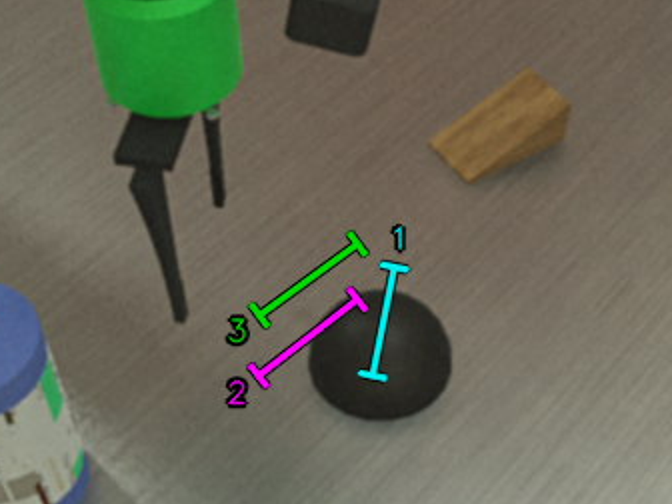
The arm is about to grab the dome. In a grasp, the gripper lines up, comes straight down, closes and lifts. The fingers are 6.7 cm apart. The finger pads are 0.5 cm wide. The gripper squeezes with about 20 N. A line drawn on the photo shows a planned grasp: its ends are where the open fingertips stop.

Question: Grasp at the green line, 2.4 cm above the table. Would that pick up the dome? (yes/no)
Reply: no
